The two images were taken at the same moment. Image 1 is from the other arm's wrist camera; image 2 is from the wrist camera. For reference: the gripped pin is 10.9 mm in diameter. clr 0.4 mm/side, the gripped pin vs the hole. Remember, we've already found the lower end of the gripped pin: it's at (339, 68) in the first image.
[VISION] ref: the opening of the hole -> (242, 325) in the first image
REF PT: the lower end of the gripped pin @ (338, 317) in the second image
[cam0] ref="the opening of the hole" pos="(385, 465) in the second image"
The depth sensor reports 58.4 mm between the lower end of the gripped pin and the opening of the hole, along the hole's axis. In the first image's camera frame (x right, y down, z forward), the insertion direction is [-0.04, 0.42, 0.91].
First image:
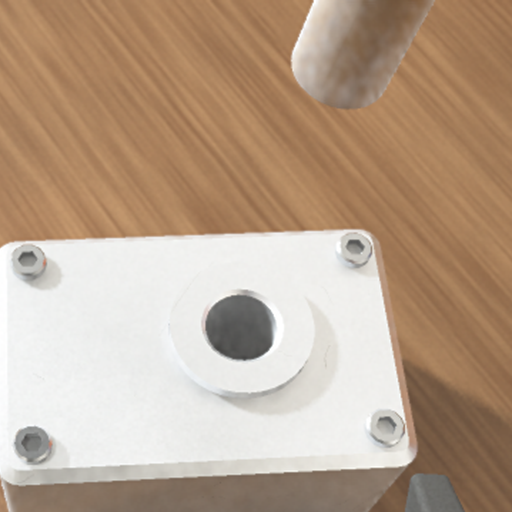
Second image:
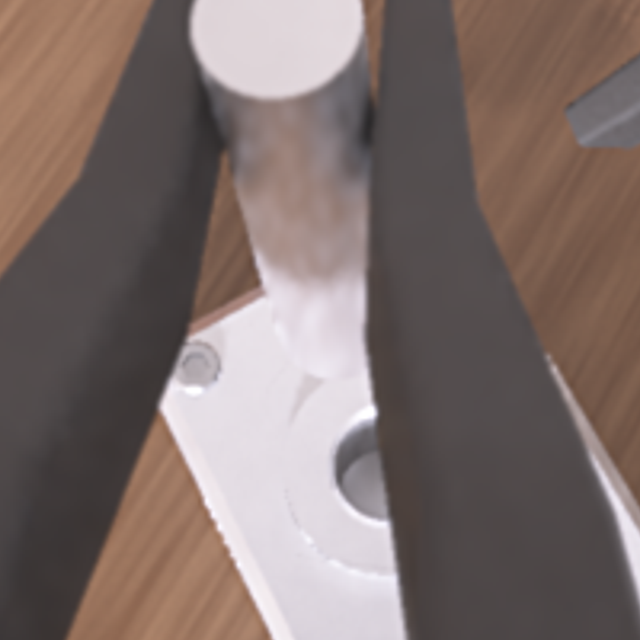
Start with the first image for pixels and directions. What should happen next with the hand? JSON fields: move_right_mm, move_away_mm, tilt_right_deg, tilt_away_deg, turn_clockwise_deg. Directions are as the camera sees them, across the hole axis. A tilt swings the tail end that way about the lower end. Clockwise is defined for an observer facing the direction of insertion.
{"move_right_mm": -2.2, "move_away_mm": -3.7, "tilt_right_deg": -6, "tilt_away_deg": -2, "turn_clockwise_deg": 0}
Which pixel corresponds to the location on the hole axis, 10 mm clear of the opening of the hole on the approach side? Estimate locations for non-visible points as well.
(250, 296)
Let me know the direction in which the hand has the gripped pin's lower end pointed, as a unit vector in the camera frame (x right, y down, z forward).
[-0.14, 0.42, 0.89]
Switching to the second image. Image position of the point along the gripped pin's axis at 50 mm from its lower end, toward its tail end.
(282, 47)
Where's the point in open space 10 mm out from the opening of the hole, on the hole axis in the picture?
(385, 448)
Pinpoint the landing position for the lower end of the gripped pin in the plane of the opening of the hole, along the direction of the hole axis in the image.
(350, 450)
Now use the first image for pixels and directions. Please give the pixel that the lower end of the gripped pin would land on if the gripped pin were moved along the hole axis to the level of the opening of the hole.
(261, 309)
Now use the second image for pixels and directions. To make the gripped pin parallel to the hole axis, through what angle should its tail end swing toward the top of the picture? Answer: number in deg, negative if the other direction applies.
-5
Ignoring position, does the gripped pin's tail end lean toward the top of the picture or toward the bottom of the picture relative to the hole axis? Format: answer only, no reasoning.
up
